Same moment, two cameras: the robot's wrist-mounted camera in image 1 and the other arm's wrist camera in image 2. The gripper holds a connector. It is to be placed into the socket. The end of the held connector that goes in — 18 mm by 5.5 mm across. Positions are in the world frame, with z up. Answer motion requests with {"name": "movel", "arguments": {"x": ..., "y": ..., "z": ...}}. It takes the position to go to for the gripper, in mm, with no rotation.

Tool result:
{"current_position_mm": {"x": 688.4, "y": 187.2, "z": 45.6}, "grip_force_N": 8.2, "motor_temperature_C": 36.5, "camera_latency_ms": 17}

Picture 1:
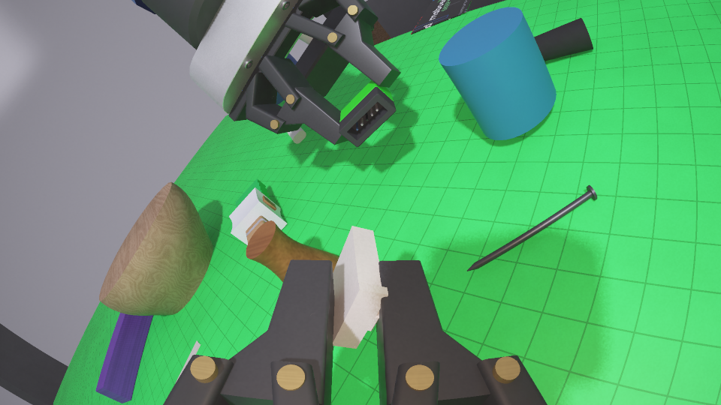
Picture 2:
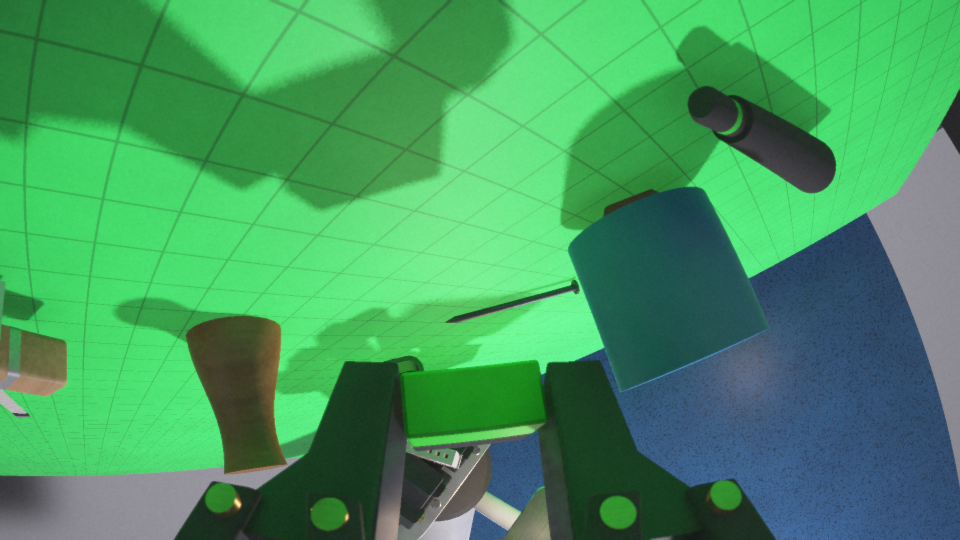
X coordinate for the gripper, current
688.4 mm
